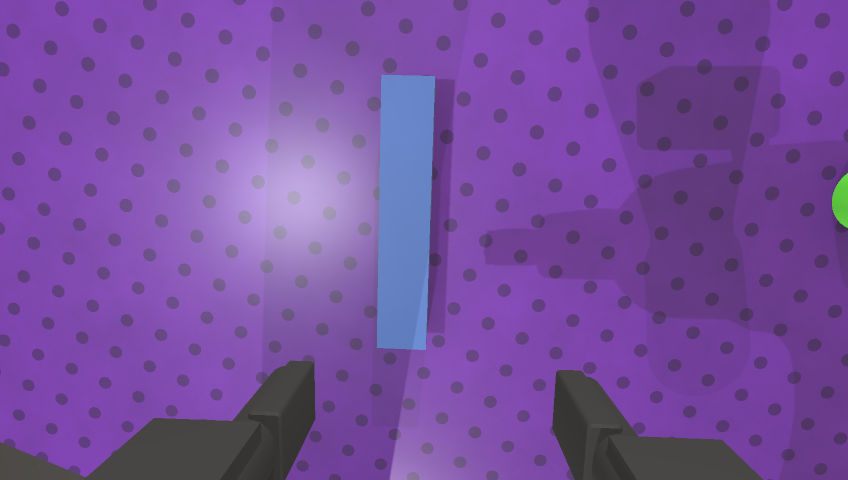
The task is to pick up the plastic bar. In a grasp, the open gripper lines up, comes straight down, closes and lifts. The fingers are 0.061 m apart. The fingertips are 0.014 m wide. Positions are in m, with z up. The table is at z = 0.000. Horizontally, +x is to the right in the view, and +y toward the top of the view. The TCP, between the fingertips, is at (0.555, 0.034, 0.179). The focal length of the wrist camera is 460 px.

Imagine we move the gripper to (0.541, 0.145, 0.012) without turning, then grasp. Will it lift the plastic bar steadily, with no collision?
Yes.

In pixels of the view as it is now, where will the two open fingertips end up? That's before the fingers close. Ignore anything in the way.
(361, 74) and (466, 75)
